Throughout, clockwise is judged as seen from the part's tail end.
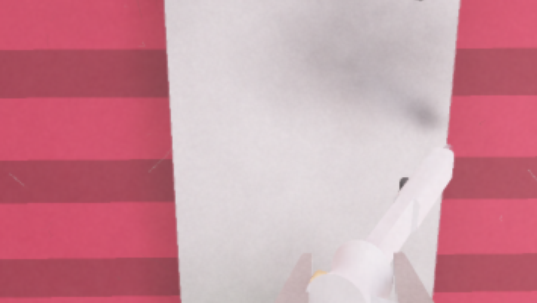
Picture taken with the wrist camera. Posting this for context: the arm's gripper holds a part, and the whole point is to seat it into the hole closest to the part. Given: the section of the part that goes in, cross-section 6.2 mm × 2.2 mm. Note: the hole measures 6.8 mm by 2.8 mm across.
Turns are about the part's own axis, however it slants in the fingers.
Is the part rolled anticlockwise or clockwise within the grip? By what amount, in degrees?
Clockwise, 4°
